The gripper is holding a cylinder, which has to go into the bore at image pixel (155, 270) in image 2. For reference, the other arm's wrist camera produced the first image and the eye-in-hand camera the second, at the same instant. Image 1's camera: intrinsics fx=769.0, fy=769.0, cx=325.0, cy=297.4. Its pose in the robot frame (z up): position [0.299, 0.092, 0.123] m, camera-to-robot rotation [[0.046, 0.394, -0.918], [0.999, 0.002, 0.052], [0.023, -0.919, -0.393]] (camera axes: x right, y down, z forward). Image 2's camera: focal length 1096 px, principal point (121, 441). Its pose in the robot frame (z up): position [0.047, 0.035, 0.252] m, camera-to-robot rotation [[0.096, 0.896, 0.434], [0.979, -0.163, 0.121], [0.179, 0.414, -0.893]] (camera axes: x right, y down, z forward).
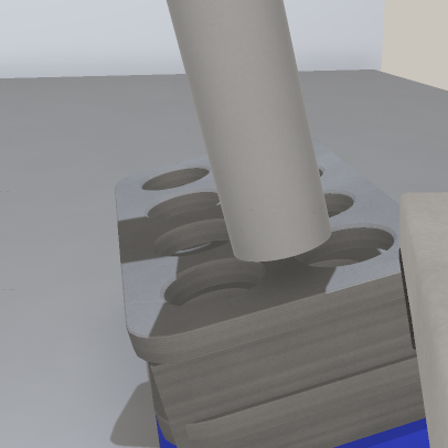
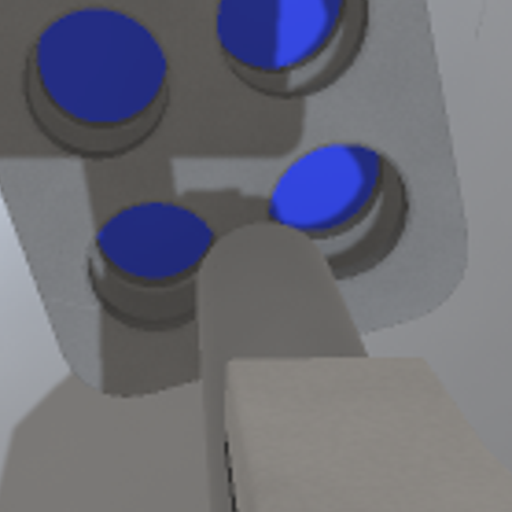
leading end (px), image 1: (282, 241)
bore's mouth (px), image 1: (212, 280)
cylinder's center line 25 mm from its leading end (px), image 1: (259, 145)
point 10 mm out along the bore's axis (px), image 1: (203, 245)
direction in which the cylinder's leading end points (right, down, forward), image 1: [0.20, 0.90, 0.39]
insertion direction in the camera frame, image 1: [0.18, 0.88, 0.44]
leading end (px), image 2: (263, 288)
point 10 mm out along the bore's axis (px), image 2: (156, 288)
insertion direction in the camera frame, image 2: [0.02, -0.48, 0.88]
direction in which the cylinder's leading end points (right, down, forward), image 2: [0.04, -0.43, 0.90]
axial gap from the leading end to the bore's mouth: 8.0 mm
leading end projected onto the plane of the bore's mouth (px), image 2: (259, 274)
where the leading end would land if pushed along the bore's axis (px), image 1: (288, 270)

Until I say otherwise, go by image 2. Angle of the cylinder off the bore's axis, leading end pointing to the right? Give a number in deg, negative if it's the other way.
+1

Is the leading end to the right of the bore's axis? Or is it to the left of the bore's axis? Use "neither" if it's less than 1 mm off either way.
right

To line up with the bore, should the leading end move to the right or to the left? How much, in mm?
20.0 mm left

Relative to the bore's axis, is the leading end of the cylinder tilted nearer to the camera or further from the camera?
further

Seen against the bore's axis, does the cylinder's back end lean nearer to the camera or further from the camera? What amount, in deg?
3 degrees nearer

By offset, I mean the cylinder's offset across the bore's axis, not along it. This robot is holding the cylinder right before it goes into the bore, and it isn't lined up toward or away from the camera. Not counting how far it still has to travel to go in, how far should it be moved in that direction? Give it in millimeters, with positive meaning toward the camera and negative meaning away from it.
+4.1 mm

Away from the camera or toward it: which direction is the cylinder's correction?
Toward the camera.
